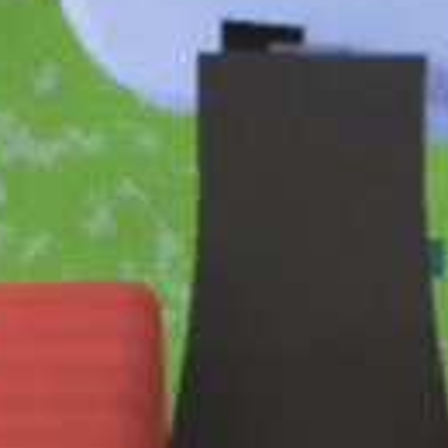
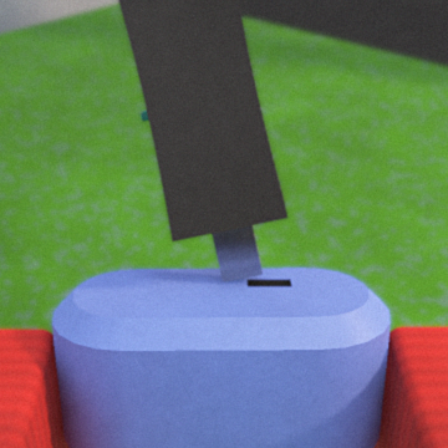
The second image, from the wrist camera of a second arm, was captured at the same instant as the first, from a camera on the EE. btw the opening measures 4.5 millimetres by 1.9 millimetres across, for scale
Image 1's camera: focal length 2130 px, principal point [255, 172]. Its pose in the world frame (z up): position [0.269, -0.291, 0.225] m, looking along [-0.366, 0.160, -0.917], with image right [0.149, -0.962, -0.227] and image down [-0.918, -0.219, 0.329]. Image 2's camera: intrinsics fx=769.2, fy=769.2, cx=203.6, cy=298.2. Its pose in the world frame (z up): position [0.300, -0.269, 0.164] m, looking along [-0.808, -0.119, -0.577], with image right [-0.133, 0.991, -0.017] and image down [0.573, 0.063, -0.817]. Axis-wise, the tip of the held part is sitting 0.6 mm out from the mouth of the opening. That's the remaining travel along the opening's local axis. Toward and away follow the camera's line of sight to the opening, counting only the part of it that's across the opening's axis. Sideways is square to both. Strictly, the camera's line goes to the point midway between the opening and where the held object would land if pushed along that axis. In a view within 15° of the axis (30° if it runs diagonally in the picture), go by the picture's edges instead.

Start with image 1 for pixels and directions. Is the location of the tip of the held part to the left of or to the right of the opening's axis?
right

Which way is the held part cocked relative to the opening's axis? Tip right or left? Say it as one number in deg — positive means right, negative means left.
-12.4
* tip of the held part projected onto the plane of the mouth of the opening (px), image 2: [242, 281]
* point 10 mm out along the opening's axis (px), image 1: [216, 128]
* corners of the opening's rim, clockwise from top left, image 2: [246, 279], [290, 279], [292, 286], [247, 286]
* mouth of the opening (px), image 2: [269, 282]
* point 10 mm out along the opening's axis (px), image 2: [271, 188]
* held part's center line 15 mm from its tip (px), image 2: [210, 132]
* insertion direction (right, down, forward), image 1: [0.23, -0.49, 0.84]
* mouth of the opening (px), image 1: [262, 38]
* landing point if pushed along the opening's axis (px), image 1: [312, 51]
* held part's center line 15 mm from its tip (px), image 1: [310, 220]
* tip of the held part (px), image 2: [242, 276]
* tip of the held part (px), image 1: [309, 56]
